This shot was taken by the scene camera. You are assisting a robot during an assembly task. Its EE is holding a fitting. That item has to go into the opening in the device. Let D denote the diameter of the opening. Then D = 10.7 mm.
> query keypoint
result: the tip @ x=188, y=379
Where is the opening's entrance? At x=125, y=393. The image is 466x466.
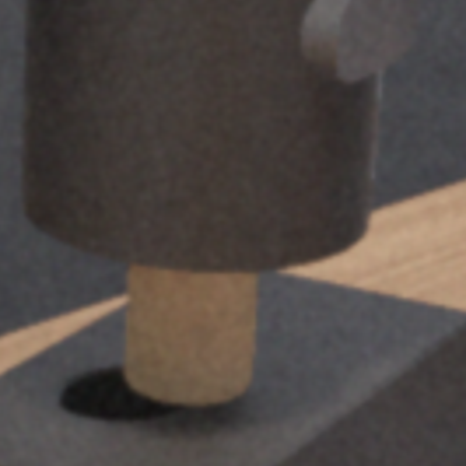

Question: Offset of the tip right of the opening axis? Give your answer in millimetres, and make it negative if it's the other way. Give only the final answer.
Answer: 5

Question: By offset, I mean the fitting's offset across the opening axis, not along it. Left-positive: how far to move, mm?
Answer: 5 mm

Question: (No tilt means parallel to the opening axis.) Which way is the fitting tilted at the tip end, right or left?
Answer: Left

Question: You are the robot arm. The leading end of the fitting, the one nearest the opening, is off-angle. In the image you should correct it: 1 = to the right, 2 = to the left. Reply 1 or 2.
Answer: 1

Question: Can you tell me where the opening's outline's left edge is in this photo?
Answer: x=58, y=395

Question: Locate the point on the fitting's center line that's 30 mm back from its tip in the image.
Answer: x=207, y=22

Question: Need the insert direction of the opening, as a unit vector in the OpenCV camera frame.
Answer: [-0.04, 0.91, 0.41]

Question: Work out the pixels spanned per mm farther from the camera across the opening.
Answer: 5.0

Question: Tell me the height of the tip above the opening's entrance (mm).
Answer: 1 mm

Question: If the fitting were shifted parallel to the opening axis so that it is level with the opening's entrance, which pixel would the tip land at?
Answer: x=188, y=390
